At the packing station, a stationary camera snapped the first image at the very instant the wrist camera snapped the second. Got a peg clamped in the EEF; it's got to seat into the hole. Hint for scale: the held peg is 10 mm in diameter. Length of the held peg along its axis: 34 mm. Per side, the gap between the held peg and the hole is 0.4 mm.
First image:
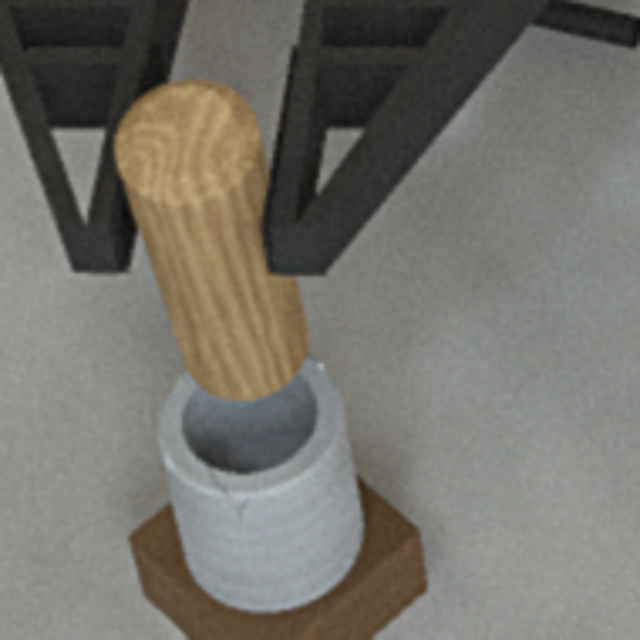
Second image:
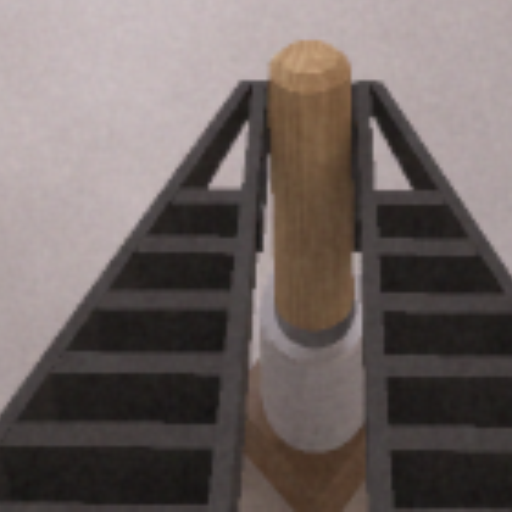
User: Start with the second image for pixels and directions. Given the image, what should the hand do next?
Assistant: Swing the peg's top 11 degrees closer to the camera, pivoting on its leading end. Shift the peg 3.1 mm farther from the camera. Then slide it straight in.
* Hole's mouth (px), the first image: (249, 416)
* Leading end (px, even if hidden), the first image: (247, 349)
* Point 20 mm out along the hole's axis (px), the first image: (216, 254)
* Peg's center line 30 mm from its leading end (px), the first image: (191, 157)
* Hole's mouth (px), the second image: (315, 305)
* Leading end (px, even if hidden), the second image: (314, 305)
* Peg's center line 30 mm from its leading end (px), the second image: (309, 83)
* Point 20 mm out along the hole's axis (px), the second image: (313, 189)
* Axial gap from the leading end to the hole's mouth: 4.4 mm
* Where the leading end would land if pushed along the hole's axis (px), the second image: (314, 330)
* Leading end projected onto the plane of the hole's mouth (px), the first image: (254, 383)
